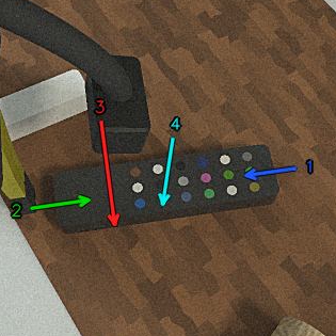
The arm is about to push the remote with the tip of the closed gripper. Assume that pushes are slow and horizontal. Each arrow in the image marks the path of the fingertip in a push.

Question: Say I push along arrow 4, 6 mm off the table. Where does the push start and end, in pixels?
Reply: From [172, 138] to [162, 203]

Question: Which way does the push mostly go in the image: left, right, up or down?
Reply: down

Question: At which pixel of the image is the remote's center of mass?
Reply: [166, 188]

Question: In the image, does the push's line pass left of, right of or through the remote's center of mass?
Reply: Through it

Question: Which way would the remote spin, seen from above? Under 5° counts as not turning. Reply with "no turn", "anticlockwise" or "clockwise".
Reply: no turn
